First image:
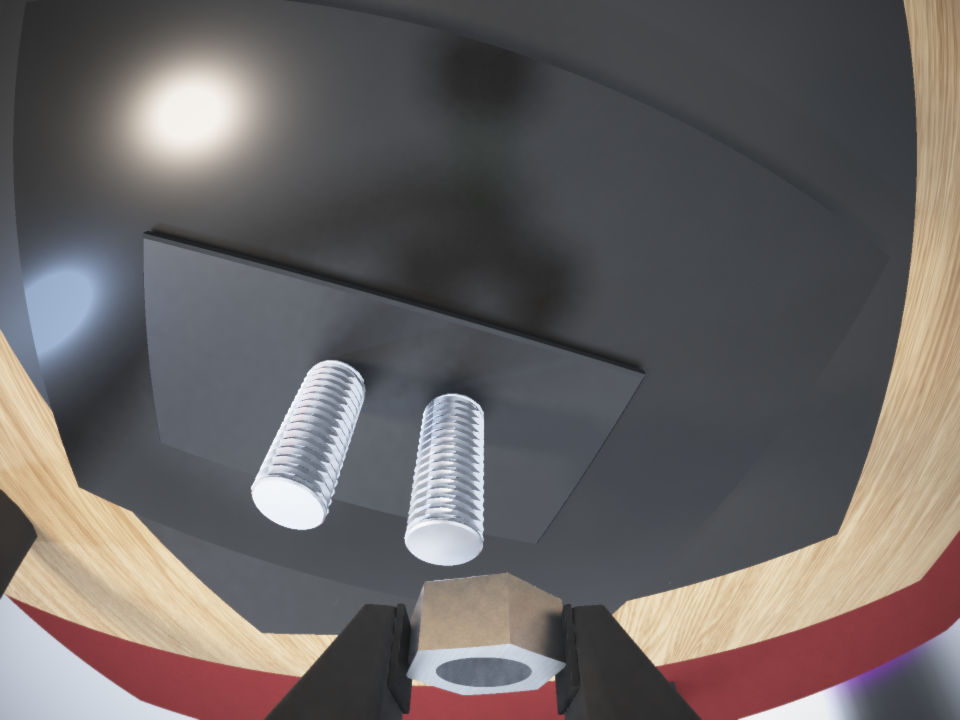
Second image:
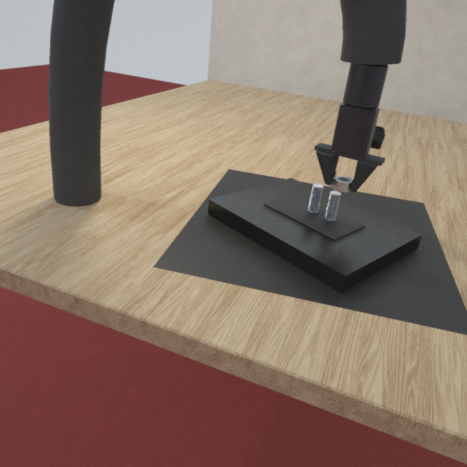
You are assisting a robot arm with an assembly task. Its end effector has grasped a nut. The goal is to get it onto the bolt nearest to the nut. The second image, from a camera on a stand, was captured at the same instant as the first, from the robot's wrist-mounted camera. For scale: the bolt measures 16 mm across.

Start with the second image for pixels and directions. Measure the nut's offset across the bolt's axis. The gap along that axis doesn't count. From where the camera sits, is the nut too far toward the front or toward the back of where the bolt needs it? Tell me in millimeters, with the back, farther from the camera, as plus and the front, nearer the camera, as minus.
-7.8 mm
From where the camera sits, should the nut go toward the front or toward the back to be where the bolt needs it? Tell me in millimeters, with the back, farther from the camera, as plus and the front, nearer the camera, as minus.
+7.8 mm
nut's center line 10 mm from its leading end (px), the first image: (483, 655)
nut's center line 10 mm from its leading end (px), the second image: (343, 181)
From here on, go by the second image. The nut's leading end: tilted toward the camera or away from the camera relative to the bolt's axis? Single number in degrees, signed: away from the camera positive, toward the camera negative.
+1
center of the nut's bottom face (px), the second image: (341, 188)
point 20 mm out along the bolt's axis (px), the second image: (338, 179)
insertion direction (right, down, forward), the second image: [-0.10, 0.88, 0.47]
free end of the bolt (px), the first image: (443, 545)
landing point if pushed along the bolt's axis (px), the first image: (484, 563)
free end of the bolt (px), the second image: (335, 192)
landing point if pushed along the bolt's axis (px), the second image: (339, 195)
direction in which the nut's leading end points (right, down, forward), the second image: [-0.09, 0.88, 0.47]
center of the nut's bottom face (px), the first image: (484, 608)
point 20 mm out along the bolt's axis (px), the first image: (437, 637)
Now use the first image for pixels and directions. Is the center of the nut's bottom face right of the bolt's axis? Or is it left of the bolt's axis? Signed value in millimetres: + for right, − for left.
+8.3
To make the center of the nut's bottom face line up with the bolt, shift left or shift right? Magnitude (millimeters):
left, 8.3 mm
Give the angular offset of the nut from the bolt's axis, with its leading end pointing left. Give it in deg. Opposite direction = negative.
0
